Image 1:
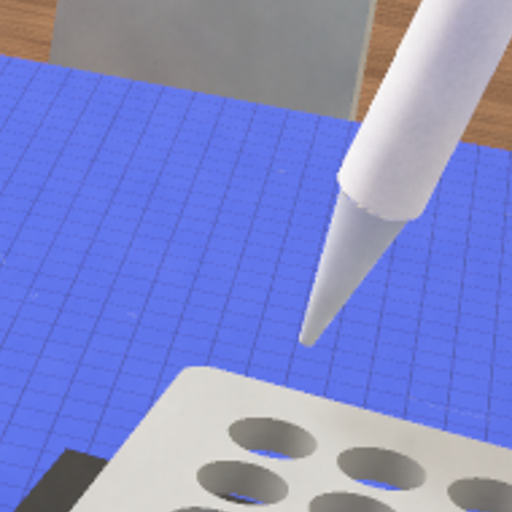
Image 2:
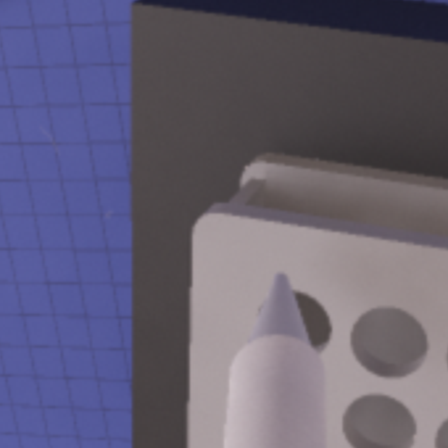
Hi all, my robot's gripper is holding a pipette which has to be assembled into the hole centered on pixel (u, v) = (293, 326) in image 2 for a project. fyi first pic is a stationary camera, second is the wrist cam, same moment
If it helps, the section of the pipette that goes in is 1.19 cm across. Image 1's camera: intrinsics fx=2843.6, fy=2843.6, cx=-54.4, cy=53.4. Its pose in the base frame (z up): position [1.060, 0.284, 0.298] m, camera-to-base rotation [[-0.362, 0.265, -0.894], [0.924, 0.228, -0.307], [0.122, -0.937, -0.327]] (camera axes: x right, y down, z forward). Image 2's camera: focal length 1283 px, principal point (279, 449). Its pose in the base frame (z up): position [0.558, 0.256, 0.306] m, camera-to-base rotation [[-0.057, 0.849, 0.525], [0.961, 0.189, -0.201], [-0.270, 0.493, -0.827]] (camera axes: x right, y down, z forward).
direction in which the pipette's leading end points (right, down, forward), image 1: [-0.33, 0.82, 0.47]
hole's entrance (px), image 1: (272, 437)
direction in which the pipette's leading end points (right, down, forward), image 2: [0.02, -0.59, 0.81]
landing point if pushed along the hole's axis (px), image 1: (294, 404)
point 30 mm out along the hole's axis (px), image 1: (304, 262)
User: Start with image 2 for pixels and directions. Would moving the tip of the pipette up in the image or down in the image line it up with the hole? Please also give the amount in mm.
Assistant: down, 13.9 mm
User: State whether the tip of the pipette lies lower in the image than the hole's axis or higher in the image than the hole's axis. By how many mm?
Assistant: higher, 13.9 mm
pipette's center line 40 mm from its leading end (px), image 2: (276, 414)
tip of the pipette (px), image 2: (281, 278)
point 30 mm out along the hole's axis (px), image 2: (245, 403)
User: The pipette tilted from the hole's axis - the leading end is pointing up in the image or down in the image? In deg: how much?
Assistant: up, 5 degrees
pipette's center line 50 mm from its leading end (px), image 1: (433, 85)
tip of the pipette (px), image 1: (305, 342)
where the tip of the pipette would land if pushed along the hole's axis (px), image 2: (298, 254)
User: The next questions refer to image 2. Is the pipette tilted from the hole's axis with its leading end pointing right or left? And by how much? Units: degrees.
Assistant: left, 15 degrees
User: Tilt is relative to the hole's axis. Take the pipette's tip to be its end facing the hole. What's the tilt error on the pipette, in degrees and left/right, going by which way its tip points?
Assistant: 15° left
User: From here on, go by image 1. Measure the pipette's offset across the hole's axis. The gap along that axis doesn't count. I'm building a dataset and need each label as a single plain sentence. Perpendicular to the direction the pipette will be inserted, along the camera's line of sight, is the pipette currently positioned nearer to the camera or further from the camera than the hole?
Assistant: It is positioned further from the camera.
